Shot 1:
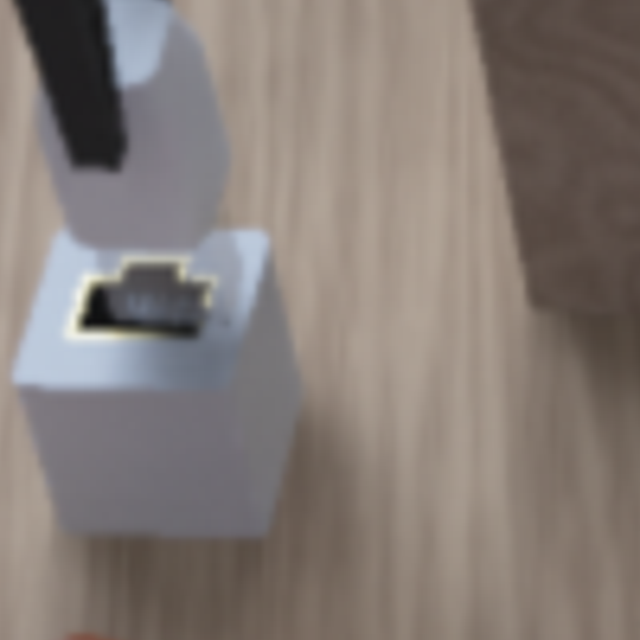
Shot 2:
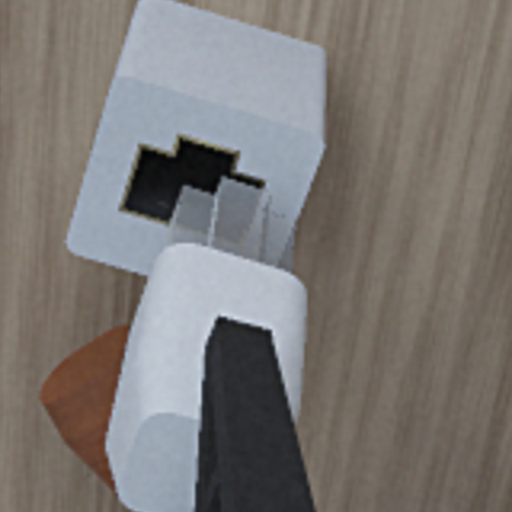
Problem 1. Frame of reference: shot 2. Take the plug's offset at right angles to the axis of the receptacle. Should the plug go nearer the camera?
Yes
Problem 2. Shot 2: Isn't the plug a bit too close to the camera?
No
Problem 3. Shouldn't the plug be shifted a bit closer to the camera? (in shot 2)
Yes
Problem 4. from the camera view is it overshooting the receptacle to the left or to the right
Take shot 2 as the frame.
to the right
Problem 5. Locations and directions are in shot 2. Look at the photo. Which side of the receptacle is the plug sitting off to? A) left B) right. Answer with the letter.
B
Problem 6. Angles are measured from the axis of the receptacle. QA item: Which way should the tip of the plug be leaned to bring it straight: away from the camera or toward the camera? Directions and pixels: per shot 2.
The tip should be leaned 3° away from the camera.
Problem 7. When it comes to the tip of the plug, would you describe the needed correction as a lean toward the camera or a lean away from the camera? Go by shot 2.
Away
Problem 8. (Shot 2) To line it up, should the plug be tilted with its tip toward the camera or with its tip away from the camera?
Tilt it 3° with its tip away from the camera.
